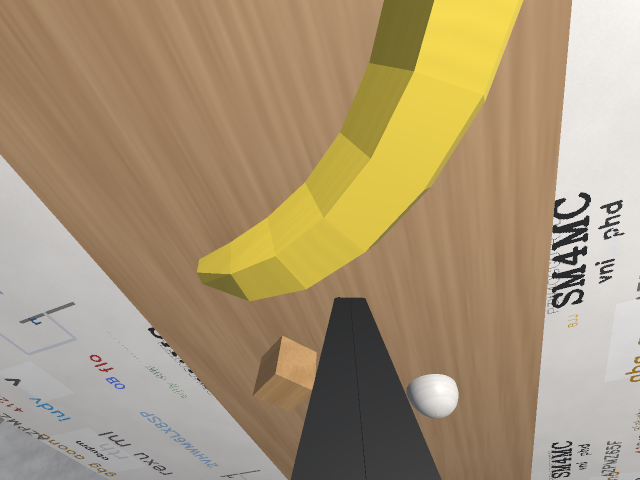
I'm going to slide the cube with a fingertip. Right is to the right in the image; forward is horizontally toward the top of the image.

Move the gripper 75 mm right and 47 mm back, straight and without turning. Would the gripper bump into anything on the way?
No
